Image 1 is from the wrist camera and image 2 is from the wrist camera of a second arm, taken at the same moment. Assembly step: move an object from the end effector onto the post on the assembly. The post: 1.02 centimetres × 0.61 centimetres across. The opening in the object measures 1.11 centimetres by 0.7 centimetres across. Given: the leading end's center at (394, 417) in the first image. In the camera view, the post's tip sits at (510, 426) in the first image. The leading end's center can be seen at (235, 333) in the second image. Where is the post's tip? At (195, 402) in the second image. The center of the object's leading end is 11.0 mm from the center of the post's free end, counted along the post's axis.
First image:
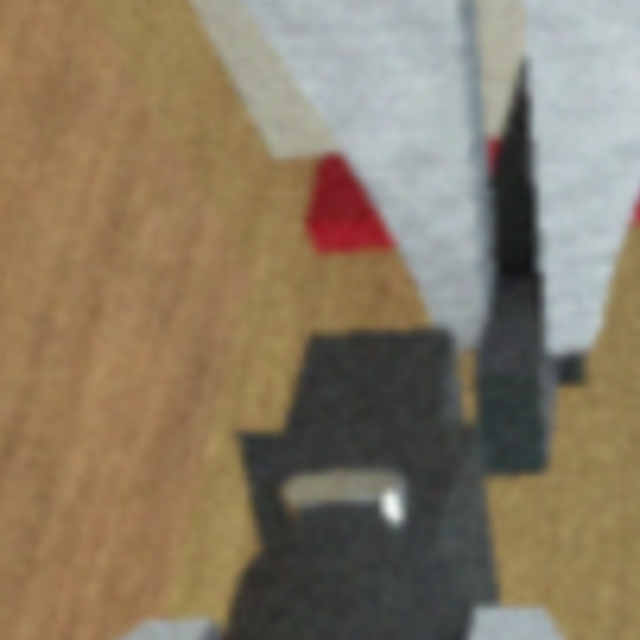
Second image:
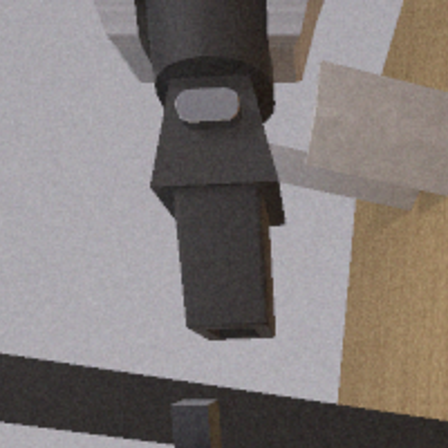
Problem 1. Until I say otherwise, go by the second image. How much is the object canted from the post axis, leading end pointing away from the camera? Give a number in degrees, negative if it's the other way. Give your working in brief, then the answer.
Leading end at (235, 333)
30 mm back along its center line: (217, 108)
If it were straight, that would be at (223, 98)
The difference has a component of 9.1 px farther from the camera
At about 3.22 px/mm, that's 9.1 / 3.22 = 2.8 mm
Its tail end leans asin(2.8 / 30) = 5° that way, so its leading end points closer to the camera
So: -5
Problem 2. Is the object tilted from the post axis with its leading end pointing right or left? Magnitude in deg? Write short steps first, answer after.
Leading end at (235, 333)
30 mm back along its center line: (217, 108)
If it were straight, that would be at (223, 98)
The difference has a component of 5.6 px left
At about 7.28 px/mm, that's 5.6 / 7.28 = 0.8 mm
Its tail end leans asin(0.8 / 30) = 2° that way, so its leading end points right
So: right, 2°
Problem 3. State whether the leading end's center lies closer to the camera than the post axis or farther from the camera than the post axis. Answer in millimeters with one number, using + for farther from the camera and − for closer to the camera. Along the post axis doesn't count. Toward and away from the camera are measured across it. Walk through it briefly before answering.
The second image: leading end at (235, 333), post at (195, 402)
The first image: leading end at (394, 417), post at (510, 426)
Let g be the gap along the axis, d the offset away from the second image's camera, and s the offset to the right in the second image
s ≈ 7.1 mm
In the second image it looks 10.3 mm out along the axis: 1.0 g + 0.09 d = 10.3
In the first image it looks 1.1 mm out along the axis: 0.42 g + 0.83 d + 0.38 s = 1.1
Solving: g = 11.0 mm, d = -7.5 mm
So: -7.5
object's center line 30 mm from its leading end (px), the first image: (361, 631)
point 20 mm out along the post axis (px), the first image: (494, 529)
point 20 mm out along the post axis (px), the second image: (186, 275)
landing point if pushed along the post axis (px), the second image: (238, 405)
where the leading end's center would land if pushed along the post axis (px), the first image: (411, 366)
